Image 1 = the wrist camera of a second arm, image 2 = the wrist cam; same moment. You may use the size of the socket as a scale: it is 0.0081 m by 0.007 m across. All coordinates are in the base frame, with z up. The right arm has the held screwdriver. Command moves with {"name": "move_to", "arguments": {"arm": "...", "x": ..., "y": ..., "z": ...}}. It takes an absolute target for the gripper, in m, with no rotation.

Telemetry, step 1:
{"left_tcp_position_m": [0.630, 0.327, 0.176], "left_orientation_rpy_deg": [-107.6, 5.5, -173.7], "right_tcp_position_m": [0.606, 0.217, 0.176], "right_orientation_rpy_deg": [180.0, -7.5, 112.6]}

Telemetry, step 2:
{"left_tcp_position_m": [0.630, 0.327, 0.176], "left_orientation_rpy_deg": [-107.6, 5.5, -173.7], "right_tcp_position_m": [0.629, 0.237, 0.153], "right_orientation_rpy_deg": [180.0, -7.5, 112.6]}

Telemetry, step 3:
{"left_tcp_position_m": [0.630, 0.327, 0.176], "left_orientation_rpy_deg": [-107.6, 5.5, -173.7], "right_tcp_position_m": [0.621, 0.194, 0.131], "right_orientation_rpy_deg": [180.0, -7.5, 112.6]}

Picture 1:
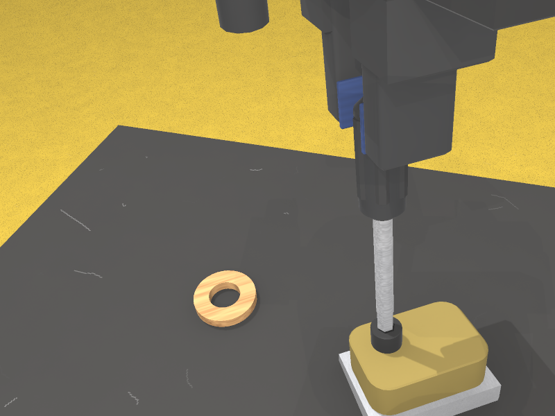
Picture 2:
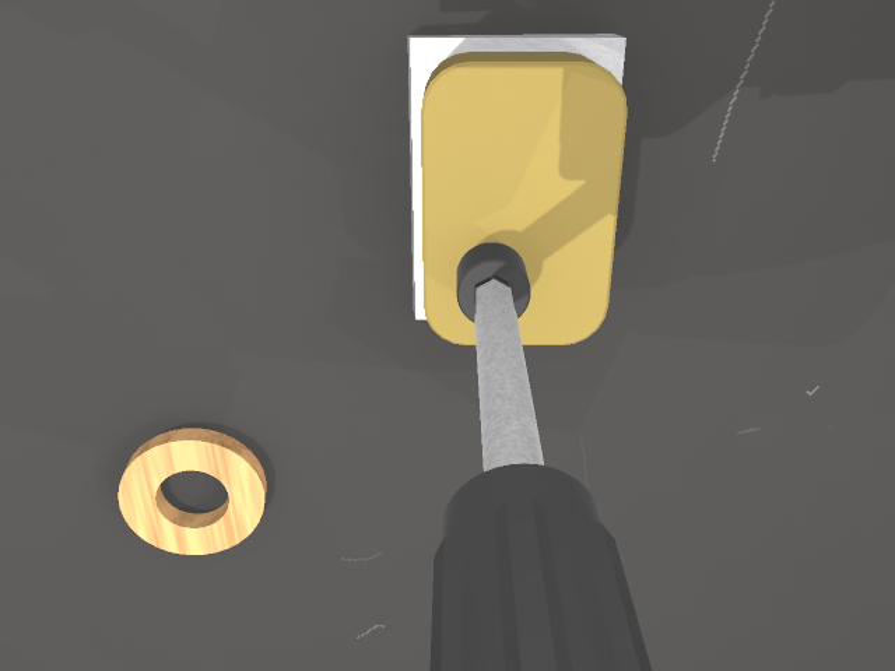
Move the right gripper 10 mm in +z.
{"name": "move_to", "arguments": {"arm": "right", "x": 0.621, "y": 0.194, "z": 0.141}}
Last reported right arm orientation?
[180.0, -7.5, 112.6]
